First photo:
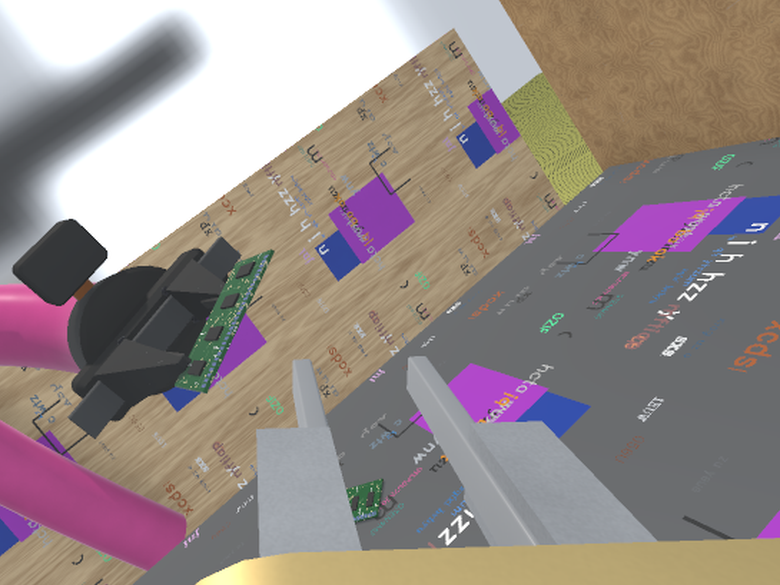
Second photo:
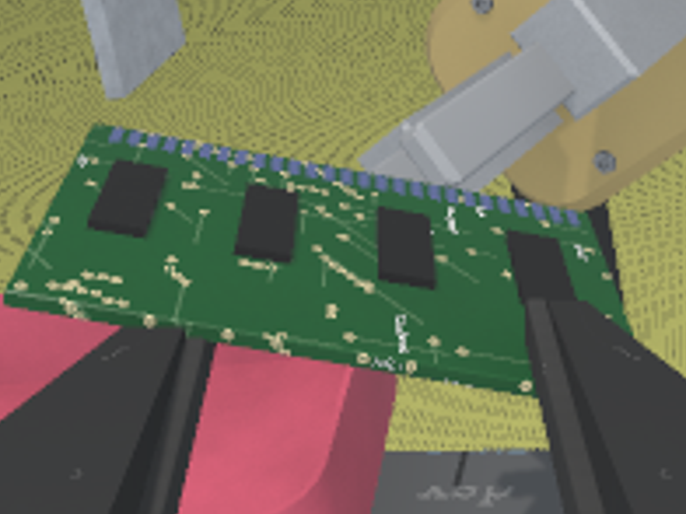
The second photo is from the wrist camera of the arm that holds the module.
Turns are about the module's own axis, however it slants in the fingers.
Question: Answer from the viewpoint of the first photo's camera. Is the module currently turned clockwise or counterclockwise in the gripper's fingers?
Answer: Counterclockwise
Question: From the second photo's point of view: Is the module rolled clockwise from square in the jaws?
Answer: Yes
